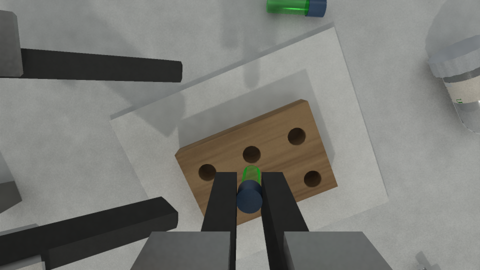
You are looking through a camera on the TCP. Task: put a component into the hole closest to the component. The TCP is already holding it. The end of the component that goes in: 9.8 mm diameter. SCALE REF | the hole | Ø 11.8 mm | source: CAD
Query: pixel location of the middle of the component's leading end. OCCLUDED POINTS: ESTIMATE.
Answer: [251, 172]

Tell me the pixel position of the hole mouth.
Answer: [251, 154]

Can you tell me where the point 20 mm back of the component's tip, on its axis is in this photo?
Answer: [250, 186]

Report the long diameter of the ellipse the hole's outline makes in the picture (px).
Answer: 18 px

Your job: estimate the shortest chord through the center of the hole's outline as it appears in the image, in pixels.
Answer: 17 px

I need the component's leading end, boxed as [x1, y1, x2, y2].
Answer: [244, 165, 259, 180]

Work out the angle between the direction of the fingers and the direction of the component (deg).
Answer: 4°

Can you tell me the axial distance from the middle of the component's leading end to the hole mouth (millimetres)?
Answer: 26 mm

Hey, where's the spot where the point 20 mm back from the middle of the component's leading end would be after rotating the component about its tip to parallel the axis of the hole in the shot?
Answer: [254, 186]

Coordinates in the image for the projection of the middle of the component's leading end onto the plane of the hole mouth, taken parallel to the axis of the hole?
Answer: [248, 159]

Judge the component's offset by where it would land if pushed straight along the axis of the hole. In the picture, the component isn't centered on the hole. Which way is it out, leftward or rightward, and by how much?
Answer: Leftward, 3 mm

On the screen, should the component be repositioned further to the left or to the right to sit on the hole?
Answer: It should be repositioned further to the right.

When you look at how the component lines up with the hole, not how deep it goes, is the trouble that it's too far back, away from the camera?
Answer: Yes

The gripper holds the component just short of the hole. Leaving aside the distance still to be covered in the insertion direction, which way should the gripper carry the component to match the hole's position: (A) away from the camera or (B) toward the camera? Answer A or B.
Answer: B

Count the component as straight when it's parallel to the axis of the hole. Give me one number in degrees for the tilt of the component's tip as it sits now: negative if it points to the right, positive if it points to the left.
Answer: -6°

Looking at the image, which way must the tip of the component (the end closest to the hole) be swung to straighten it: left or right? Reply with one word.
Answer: left
